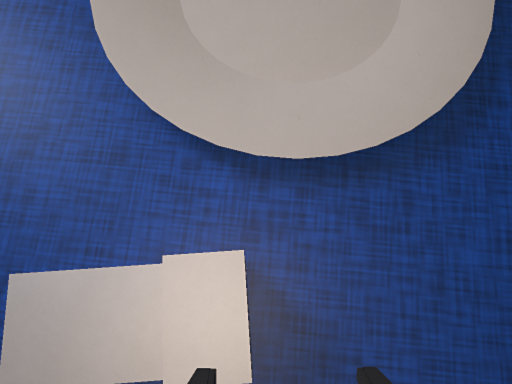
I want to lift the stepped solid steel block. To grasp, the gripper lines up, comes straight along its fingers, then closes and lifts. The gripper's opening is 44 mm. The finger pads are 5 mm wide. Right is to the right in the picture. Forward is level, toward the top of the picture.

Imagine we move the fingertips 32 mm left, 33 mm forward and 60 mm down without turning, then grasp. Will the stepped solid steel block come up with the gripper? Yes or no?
Yes

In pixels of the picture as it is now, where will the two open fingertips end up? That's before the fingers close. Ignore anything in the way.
(161, 282) and (253, 281)

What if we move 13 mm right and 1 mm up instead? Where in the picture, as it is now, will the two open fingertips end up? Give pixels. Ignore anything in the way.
(257, 375) and (397, 374)

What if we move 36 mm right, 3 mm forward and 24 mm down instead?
(319, 355) and (436, 354)

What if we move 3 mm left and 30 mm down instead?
(214, 363) and (328, 362)

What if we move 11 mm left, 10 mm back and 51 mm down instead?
(201, 383) and (304, 382)
